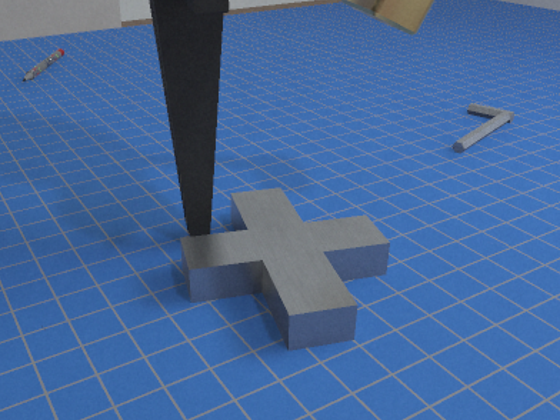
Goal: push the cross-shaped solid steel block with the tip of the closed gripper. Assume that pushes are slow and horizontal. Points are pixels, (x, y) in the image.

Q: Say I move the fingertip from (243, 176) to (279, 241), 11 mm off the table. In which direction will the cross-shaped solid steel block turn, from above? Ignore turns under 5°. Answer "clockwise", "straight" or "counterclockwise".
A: straight
